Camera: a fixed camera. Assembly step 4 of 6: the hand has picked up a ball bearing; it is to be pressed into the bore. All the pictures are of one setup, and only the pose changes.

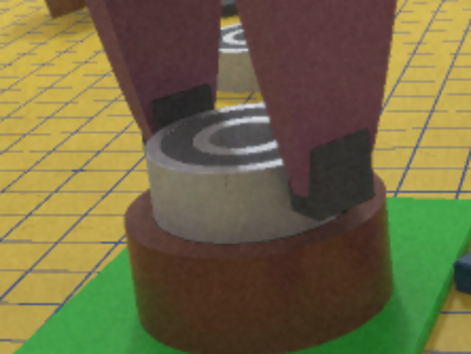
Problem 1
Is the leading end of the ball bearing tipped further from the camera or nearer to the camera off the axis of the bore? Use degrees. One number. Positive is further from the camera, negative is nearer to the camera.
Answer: 0

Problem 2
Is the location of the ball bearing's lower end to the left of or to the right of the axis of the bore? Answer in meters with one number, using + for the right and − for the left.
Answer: 0.000

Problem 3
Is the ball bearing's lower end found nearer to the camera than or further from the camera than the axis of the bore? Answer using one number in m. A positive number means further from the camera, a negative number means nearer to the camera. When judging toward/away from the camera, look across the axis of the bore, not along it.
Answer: 0.000
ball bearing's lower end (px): (255, 200)
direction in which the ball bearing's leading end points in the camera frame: [0.08, 0.95, 0.29]

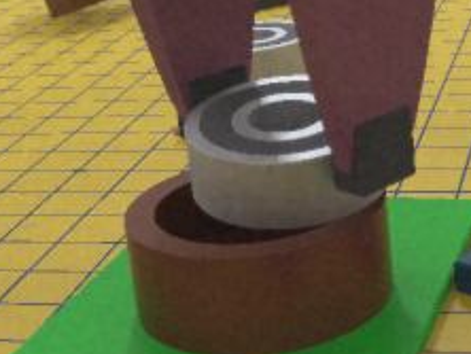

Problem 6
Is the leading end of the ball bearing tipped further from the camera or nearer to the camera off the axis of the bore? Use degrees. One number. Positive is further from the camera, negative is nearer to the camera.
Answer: 7

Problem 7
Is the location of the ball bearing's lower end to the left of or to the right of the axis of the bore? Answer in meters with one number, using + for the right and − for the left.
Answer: 0.008

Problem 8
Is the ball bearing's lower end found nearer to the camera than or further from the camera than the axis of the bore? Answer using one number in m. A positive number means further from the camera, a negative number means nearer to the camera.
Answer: 0.004
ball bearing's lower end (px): (291, 177)
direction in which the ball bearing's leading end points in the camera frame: [0.07, 0.92, 0.40]

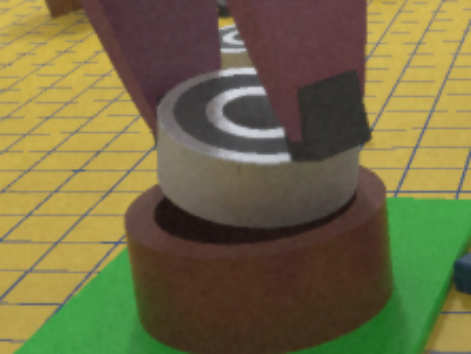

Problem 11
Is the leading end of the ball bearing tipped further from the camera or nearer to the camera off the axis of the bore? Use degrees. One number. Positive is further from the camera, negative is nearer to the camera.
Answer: 10

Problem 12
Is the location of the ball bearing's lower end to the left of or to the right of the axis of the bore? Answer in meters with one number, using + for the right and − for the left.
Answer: 0.001

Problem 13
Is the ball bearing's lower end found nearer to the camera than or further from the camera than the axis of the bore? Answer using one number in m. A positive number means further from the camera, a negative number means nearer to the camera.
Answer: 0.004
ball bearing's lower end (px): (258, 173)
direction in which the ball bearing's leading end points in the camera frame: [-0.08, 0.90, 0.43]

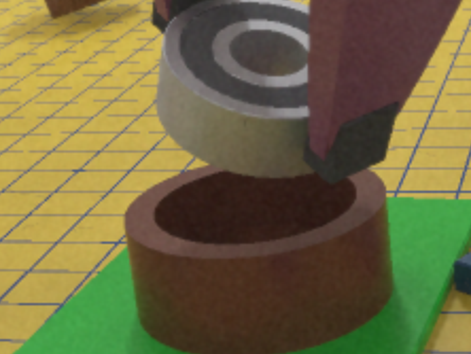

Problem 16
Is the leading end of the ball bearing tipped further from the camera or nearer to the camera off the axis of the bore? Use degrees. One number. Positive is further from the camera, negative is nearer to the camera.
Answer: 21

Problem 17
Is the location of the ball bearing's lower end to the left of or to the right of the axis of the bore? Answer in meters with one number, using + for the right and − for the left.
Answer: 0.003

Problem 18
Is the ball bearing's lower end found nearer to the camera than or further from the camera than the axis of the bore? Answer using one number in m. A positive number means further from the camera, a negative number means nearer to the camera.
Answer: 0.002
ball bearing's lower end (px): (258, 109)
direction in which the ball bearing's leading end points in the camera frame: [-0.19, 0.80, 0.57]

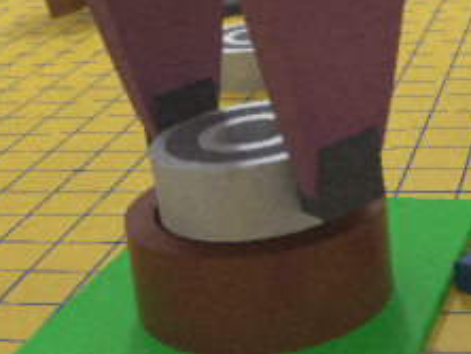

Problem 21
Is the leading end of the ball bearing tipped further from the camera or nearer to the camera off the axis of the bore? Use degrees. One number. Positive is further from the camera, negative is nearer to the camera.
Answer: -1

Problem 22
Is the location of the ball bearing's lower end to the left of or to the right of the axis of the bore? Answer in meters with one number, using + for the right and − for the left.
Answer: 0.002

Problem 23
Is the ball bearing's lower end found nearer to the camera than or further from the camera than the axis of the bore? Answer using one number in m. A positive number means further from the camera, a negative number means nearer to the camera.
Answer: -0.005
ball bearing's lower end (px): (263, 198)
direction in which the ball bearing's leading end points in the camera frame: [0.13, 0.95, 0.27]

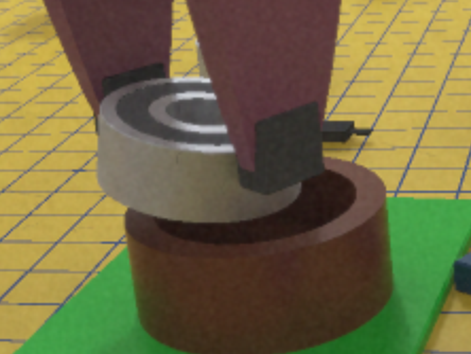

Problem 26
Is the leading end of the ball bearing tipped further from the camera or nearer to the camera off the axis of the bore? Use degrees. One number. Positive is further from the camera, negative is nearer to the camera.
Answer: 4

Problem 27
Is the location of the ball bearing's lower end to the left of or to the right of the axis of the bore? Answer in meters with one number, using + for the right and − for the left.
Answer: -0.011
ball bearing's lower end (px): (200, 177)
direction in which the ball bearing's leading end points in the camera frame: [-0.11, 0.94, 0.32]

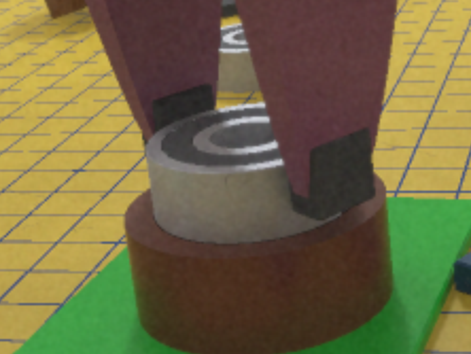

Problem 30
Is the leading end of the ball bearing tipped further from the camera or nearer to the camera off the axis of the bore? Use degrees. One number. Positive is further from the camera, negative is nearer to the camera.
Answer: 0

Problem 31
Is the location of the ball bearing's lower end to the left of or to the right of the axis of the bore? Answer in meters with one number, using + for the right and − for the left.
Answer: 0.000

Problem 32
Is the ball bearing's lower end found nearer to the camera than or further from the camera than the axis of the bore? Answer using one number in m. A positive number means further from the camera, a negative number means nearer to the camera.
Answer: 0.000
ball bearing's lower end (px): (255, 200)
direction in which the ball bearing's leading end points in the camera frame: [0.08, 0.95, 0.29]

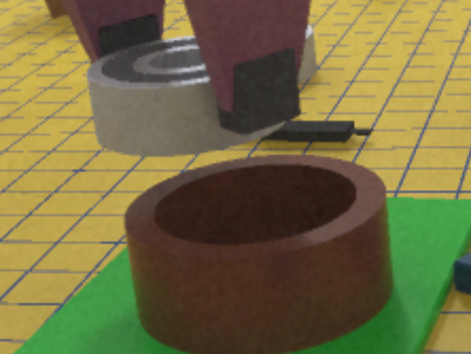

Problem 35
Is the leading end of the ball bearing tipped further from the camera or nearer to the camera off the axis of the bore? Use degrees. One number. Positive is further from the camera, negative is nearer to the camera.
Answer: -1

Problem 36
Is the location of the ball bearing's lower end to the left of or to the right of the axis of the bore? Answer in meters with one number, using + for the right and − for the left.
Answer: -0.011

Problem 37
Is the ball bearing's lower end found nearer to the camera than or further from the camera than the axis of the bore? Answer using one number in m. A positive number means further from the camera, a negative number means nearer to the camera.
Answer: 0.018
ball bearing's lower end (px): (194, 123)
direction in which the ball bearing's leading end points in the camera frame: [0.09, 0.96, 0.28]
